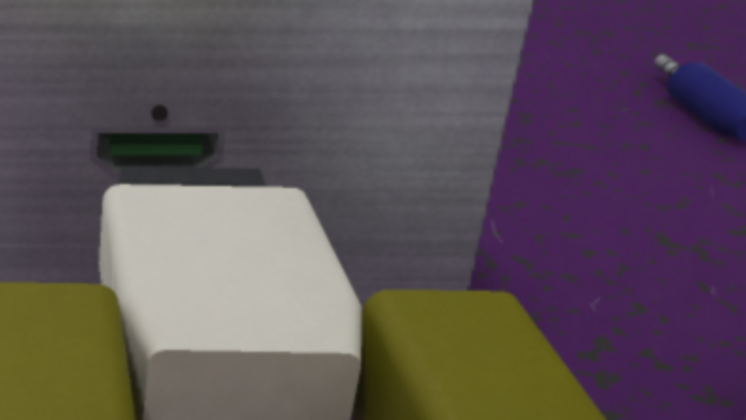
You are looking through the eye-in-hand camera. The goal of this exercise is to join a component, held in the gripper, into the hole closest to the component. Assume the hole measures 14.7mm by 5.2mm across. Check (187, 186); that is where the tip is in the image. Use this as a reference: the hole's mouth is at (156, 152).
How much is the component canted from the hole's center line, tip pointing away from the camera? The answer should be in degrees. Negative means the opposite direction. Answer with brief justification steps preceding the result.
If it were straight, the component would be seen about 29° from end-on
It's seen about 29° from end-on
Its back end leans 29 - 29 = 0°
=> 0
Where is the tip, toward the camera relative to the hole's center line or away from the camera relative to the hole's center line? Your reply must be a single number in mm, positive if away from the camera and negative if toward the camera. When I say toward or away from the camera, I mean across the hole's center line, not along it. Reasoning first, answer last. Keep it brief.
Tip at (187, 186), hole at (156, 152)
Gap along the axis ≈ 21.6 mm
Pushed straight in, it lands at (162, 102)
Its miss has a component of 46.6 px toward the camera
Scale that way ≈ 7.46 px/mm
Offset = 46.6 / 7.46 = 6.2 mm
=> -6.2
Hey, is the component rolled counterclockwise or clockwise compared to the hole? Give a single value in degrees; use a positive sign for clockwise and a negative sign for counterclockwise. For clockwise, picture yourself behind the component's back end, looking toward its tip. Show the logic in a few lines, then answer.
Across its tip, its midline runs from (118, 184) to (256, 187)
Matched to the hole, that would run from (118, 185) to (256, 186)
So it's rolled about 1° clockwise
=> 1
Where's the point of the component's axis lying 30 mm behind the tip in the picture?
(241, 368)
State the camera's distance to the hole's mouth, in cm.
13.1 cm
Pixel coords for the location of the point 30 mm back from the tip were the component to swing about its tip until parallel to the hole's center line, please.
(241, 368)
